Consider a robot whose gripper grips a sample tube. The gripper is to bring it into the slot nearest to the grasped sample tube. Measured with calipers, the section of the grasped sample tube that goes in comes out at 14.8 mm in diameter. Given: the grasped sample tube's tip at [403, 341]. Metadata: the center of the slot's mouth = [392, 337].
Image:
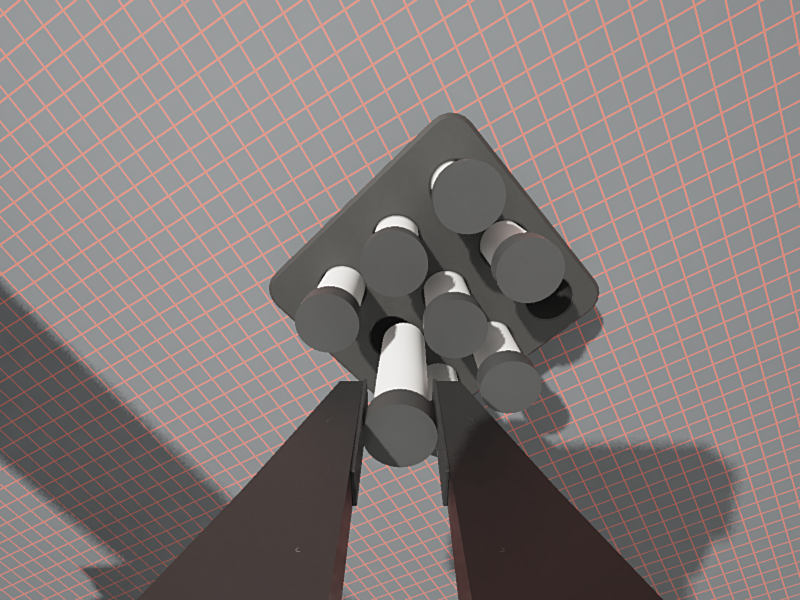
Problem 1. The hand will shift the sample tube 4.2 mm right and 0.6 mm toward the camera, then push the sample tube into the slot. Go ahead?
Not yet. That move goes the wrong way. Shift the sample tube 4.2 mm left and 0.6 mm toward the camera. Then slide it straight in.
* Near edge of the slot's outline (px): [393, 317]
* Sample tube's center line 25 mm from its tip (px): [402, 377]
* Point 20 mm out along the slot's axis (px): [390, 366]
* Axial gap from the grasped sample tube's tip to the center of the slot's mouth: 1.3 mm
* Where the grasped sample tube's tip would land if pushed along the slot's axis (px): [403, 339]
